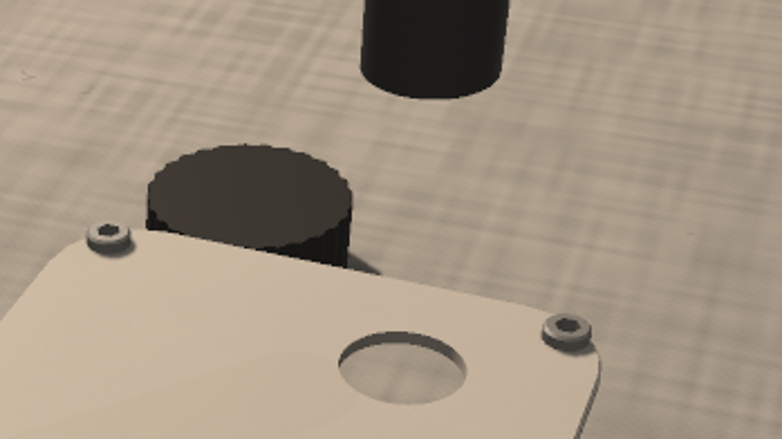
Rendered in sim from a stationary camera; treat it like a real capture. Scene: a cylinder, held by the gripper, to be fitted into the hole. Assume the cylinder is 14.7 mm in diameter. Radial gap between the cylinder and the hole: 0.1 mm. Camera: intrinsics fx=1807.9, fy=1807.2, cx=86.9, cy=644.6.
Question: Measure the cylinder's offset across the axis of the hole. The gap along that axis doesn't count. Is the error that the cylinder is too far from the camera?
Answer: Yes

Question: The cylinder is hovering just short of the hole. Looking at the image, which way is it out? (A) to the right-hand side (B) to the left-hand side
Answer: B

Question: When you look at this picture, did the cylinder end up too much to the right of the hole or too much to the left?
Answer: left
